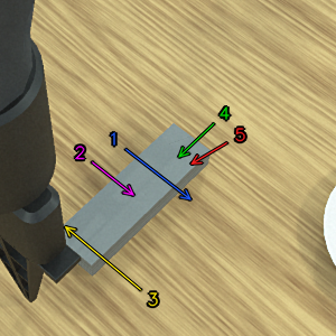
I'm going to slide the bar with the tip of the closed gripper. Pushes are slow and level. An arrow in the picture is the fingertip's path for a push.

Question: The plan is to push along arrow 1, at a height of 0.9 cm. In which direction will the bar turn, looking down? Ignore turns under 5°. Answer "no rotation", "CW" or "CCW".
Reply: CW
